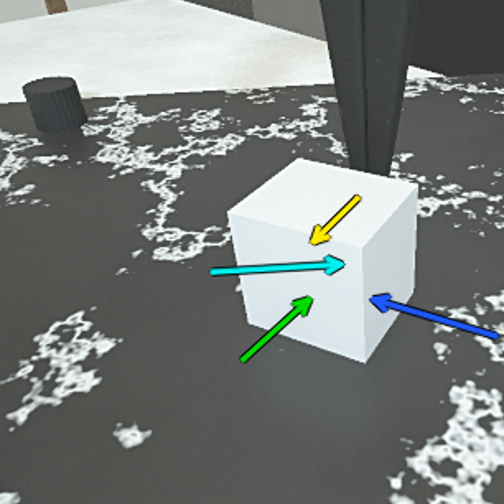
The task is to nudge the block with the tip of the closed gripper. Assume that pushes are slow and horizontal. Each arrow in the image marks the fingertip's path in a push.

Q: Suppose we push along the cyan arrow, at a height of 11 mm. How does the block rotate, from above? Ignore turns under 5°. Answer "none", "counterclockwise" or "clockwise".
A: clockwise
